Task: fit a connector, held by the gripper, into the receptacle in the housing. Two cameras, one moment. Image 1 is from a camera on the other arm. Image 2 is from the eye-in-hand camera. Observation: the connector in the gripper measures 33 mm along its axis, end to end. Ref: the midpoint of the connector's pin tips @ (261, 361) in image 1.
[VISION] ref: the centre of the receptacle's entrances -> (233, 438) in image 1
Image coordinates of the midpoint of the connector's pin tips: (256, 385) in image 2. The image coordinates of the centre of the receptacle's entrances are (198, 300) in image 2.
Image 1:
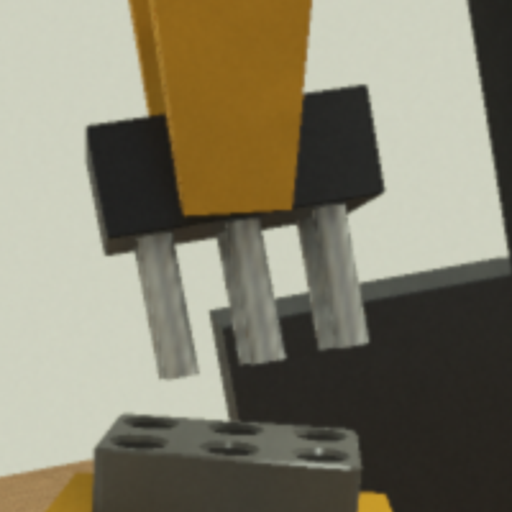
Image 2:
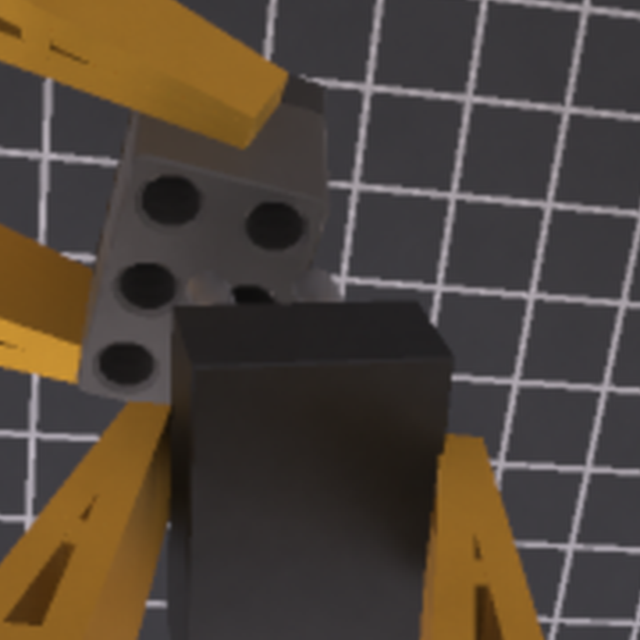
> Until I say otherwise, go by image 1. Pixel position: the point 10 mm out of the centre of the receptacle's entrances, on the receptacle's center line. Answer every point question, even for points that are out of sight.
(237, 366)

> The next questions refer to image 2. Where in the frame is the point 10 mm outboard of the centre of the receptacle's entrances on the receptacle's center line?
(194, 352)

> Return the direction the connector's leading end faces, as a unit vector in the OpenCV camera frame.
[-0.28, -0.46, 0.84]

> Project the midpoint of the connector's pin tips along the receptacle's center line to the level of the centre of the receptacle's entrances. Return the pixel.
(257, 335)

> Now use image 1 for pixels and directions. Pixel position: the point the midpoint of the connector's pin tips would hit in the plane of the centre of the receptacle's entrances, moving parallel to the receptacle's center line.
(257, 427)

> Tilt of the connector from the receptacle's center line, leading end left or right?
right

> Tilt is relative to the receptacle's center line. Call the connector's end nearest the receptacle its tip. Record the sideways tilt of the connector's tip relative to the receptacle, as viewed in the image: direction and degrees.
Right, 14°

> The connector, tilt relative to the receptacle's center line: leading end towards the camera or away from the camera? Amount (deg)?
towards, 8°

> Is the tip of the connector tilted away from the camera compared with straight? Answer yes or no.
no

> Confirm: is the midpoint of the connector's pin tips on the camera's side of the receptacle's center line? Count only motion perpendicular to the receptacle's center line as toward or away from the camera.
no

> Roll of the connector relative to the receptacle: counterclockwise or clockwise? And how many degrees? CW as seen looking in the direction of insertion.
counterclockwise, 12°
